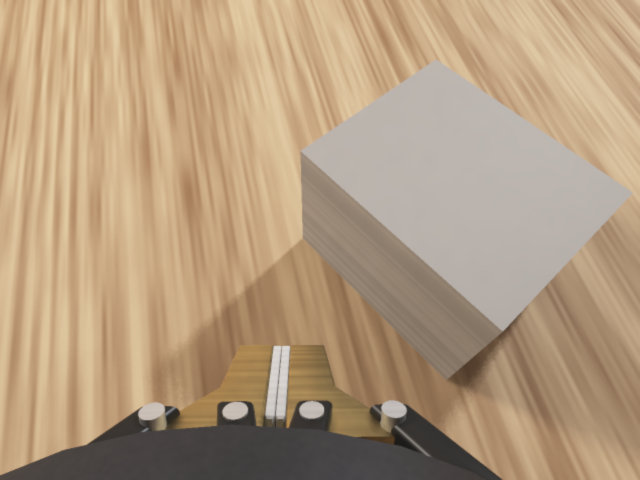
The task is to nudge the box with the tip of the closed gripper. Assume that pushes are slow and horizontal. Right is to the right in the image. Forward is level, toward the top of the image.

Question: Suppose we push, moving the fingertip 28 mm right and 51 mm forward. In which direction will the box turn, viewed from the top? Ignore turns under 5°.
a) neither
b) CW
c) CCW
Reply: b

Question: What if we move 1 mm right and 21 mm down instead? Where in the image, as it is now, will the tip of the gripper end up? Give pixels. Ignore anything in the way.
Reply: [291, 391]

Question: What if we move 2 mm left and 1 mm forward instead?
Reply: [274, 368]

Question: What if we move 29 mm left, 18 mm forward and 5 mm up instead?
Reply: [168, 295]
